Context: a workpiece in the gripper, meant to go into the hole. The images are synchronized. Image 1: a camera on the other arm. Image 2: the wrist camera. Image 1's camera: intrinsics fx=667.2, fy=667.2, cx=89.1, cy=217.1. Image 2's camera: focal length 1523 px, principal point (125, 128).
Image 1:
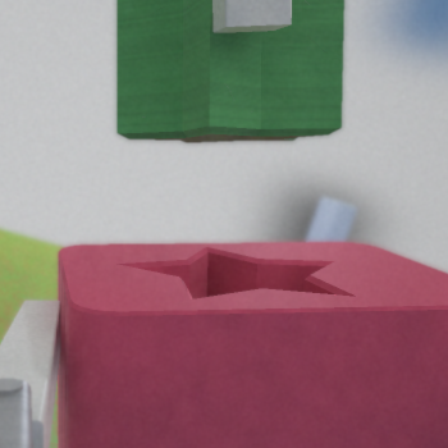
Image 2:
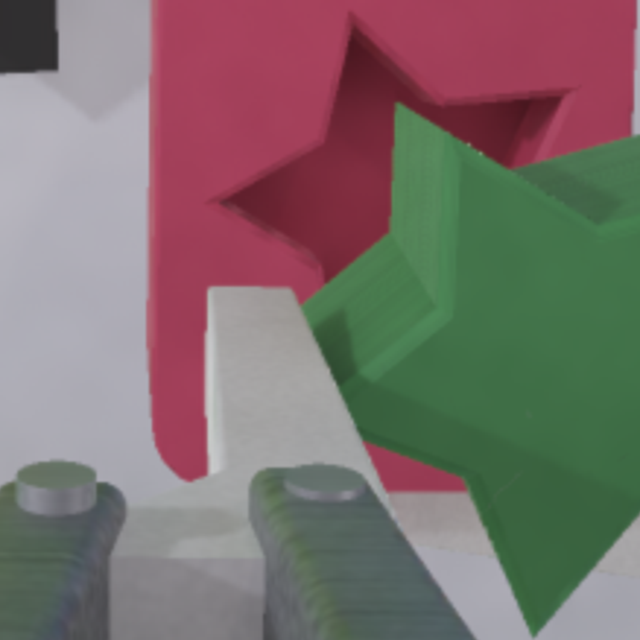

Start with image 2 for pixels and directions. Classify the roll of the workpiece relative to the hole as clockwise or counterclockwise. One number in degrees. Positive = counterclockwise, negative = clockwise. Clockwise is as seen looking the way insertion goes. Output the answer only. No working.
11

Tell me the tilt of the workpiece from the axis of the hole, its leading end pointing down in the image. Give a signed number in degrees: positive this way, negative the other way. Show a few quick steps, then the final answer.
Leading end at (490, 278)
30 mm back along its center line: (541, 336)
If it were straight, that would be at (571, 336)
The difference has a component of 0.9 px down in the image
At about 11.12 px/mm, that's 0.9 / 11.12 = 0.1 mm
Its rear end leans asin(0.1 / 30) = 0° that way
Answer: 0

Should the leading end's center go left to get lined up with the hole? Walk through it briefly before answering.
Leading end at (490, 278), hole at (408, 206)
Gap along the axis ≈ 27.6 mm
Pushed straight in, it lands at (438, 241)
Its miss has a component of 30.1 px right
Scale that way ≈ 7.91 px/mm
Offset = 30.1 / 7.91 = 3.8 mm
Answer: yes

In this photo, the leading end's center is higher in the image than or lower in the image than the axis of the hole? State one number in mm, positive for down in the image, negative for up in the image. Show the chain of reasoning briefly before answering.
Leading end at (490, 278), hole at (408, 206)
Gap along the axis ≈ 27.6 mm
Pushed straight in, it lands at (438, 241)
Its miss has a component of 35.8 px down in the image
Scale that way ≈ 7.86 px/mm
Offset = 35.8 / 7.86 = 4.6 mm
Answer: 4.6
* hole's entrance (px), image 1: (238, 270)
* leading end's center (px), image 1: (228, 139)
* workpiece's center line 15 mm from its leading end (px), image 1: (228, 62)
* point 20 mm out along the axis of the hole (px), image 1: (242, 175)
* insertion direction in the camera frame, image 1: [-0.01, 0.99, 0.15]
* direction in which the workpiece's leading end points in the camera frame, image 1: [0.00, 1.00, 0.07]
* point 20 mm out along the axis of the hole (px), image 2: (441, 227)
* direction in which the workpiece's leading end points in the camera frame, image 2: [0.09, -0.07, 0.99]
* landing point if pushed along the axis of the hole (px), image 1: (222, 275)

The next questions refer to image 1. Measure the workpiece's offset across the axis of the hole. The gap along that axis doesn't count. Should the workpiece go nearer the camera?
No
